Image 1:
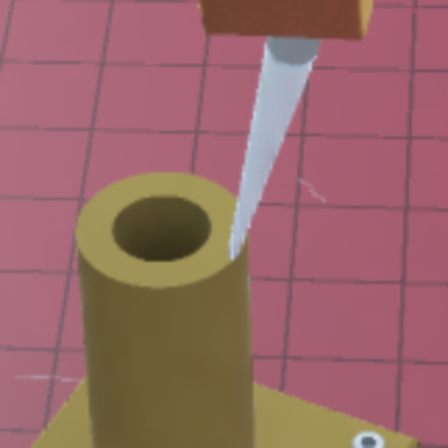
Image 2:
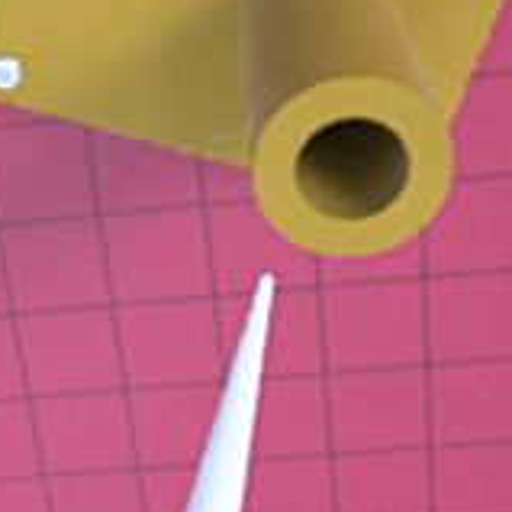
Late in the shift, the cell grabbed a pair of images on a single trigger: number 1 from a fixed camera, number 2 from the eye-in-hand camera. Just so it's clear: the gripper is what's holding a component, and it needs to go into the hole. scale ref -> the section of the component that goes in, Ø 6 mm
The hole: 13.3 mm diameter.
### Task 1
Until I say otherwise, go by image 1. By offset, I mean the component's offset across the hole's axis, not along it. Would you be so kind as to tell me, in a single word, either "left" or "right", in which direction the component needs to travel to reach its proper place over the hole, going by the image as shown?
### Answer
left
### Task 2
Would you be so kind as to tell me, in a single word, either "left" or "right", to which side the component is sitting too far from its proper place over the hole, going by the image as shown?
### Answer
right
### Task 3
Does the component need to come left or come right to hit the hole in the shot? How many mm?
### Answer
Left, 9.1 mm
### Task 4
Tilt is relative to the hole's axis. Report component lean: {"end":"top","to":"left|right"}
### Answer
{"end":"top","to":"right"}
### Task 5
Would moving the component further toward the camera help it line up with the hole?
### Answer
No
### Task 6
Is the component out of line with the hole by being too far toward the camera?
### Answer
Yes
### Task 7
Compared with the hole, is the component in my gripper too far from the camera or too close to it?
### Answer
It's too close to the camera.
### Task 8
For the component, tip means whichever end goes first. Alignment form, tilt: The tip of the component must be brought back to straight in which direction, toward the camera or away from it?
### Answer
The tip must be brought back 14° toward the camera.
